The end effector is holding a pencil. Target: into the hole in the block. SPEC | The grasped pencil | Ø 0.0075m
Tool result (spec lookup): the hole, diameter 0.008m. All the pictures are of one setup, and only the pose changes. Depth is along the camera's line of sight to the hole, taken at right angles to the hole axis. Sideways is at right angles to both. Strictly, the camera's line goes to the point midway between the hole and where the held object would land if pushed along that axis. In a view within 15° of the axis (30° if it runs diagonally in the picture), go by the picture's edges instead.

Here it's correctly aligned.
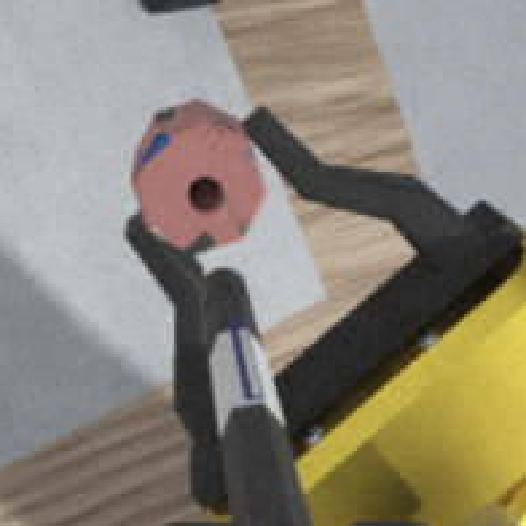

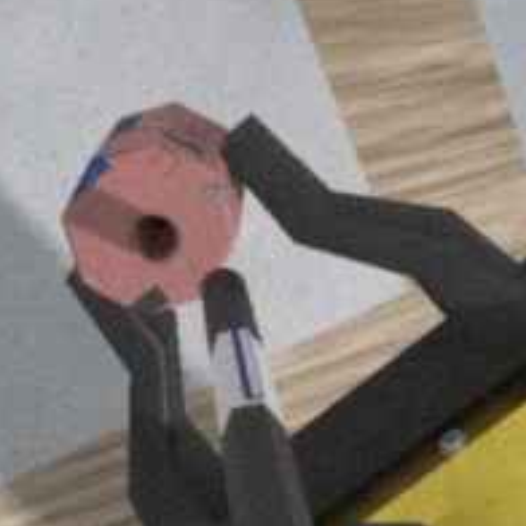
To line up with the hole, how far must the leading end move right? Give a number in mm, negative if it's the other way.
-13.3
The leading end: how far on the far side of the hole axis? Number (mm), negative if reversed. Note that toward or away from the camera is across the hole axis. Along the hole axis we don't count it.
+1.5
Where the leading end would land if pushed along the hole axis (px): [226, 269]

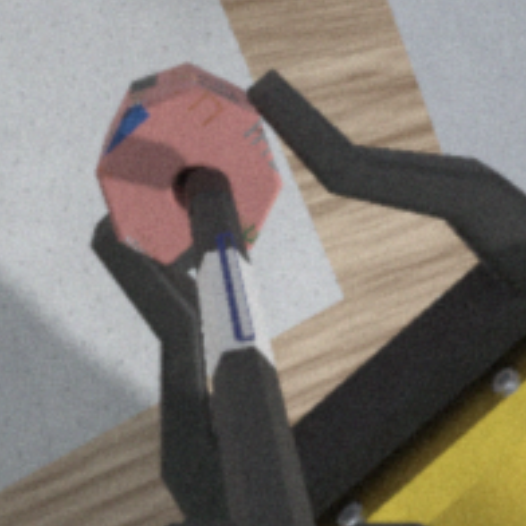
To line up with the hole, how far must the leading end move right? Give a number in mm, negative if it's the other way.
-1.7
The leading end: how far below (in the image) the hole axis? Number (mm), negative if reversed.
-1.4
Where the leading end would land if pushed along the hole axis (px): [206, 181]

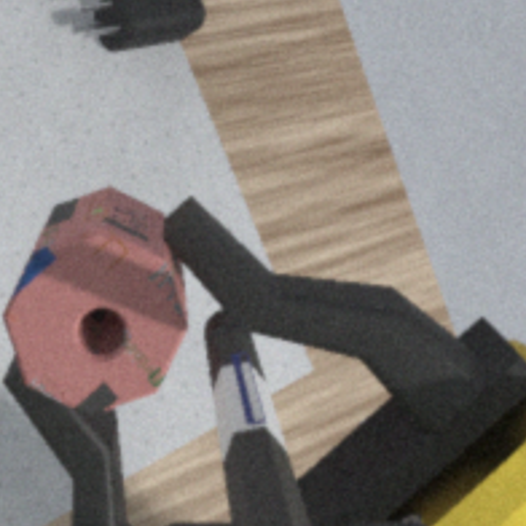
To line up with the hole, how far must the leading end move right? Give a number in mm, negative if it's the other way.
-20.5
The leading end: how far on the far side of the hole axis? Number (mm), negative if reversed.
-1.2
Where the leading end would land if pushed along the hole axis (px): [225, 324]

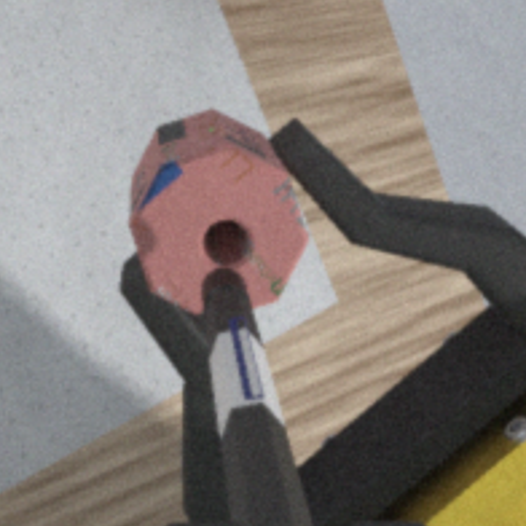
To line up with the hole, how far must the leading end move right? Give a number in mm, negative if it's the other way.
+2.2
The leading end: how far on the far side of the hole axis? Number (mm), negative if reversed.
+4.1
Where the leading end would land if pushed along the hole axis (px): [219, 269]

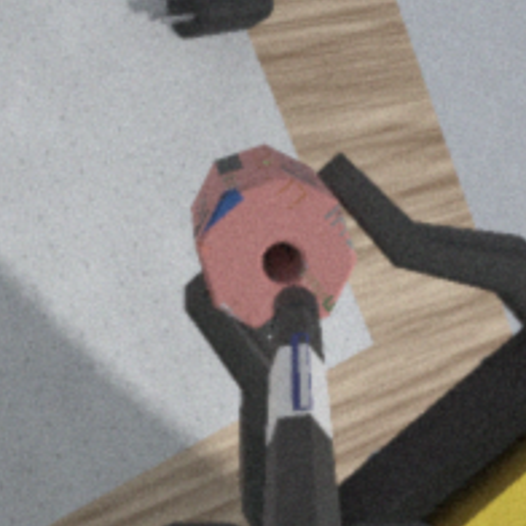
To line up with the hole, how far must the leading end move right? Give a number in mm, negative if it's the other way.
+0.6
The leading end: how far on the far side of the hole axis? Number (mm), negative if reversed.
-1.7
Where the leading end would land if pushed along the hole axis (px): [276, 256]

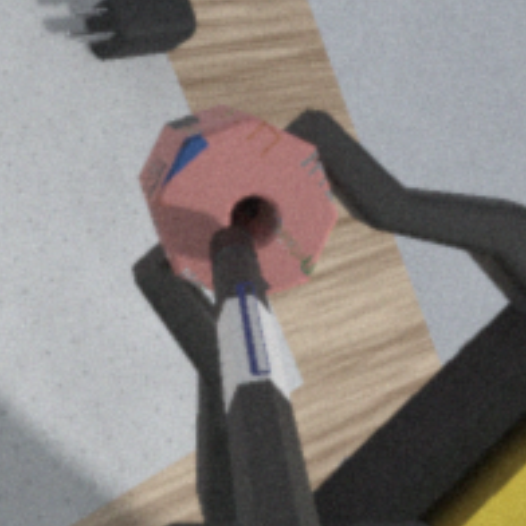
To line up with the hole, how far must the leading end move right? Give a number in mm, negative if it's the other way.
+4.0
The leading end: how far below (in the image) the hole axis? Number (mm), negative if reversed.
+3.8
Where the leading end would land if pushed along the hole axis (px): [230, 244]

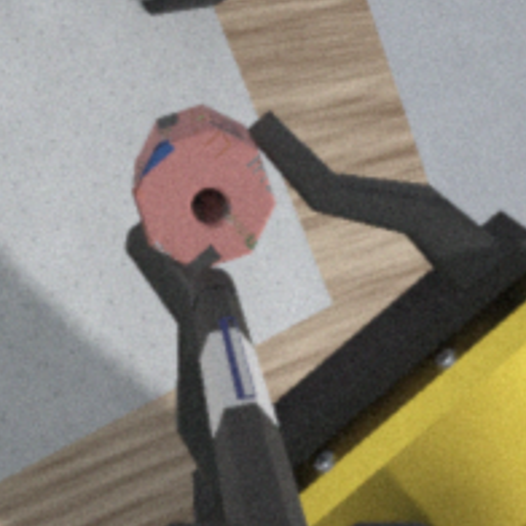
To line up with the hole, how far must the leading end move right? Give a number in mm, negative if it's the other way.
+2.3
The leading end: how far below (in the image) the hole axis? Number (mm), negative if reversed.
+0.3
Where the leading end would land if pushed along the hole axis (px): [198, 208]
